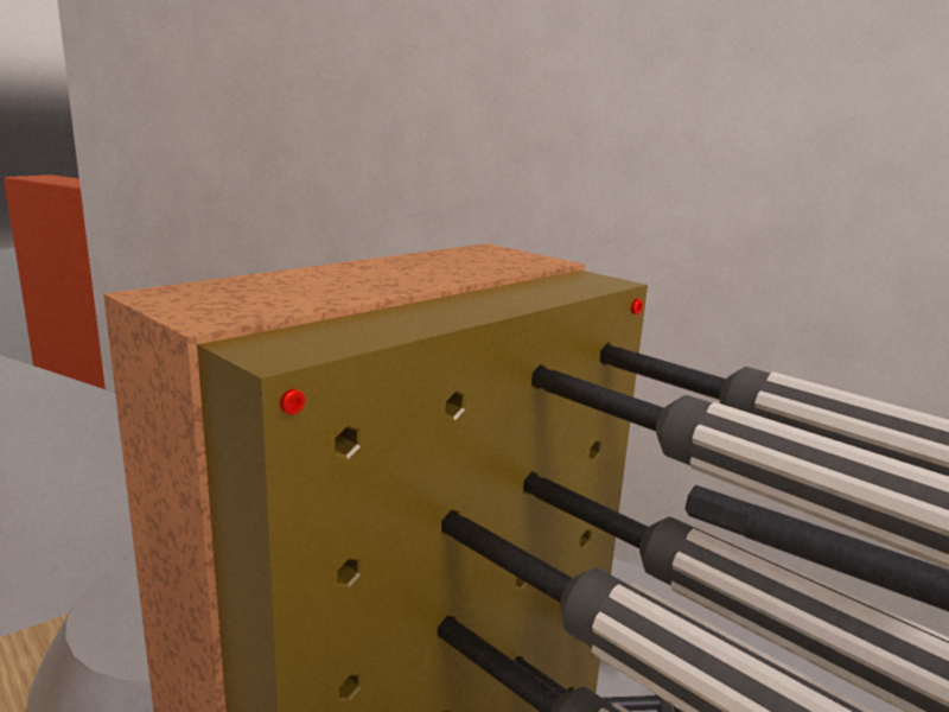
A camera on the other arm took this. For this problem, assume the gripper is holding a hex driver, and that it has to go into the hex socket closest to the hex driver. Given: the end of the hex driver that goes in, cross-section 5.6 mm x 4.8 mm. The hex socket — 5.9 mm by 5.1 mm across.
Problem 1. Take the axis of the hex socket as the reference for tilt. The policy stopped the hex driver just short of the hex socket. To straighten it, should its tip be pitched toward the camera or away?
Its tip should be pitched away from the camera.

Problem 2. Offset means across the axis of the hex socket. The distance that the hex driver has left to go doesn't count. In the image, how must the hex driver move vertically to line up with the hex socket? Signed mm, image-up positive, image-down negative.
-1.0 mm

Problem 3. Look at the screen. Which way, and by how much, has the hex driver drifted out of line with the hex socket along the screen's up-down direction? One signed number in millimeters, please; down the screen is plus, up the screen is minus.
-1.0 mm

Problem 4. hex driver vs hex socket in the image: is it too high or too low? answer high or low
high

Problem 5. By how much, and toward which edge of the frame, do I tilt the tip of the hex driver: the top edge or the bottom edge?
4° toward the top edge

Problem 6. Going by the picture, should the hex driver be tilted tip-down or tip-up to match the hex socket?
tip-up
